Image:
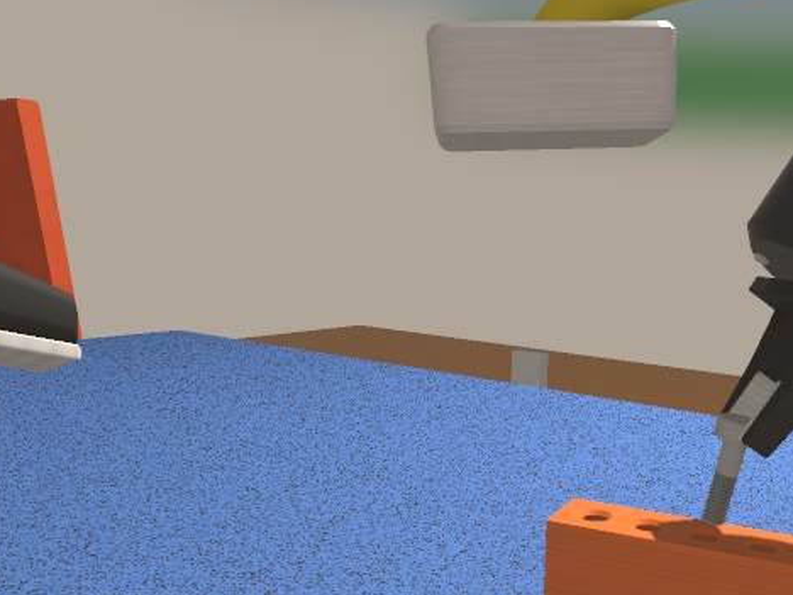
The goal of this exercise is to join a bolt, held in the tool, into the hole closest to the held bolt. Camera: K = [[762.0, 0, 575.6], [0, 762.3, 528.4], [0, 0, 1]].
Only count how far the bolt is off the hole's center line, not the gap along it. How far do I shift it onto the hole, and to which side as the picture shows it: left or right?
2 mm to the left
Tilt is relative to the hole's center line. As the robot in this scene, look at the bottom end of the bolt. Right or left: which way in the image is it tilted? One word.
left
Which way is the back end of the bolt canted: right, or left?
It's canted right.
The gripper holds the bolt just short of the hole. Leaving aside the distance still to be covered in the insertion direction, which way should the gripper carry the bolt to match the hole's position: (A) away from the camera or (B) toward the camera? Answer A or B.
A
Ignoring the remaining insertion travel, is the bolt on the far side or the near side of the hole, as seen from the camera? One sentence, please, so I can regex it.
It is on the near side.
